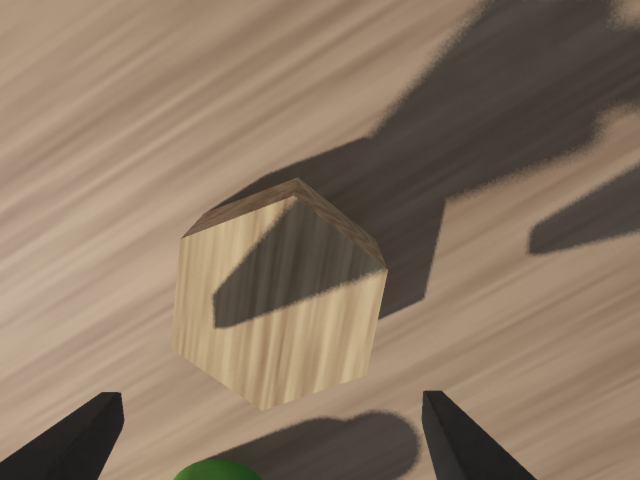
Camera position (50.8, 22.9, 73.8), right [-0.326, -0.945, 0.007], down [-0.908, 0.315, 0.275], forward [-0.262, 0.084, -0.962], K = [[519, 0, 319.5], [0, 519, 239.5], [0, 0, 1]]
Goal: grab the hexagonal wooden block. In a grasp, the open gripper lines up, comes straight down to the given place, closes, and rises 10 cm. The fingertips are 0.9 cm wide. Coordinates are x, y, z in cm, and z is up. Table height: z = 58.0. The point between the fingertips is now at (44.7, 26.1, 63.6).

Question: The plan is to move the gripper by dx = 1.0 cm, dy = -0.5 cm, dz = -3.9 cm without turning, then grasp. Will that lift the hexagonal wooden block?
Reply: Yes.
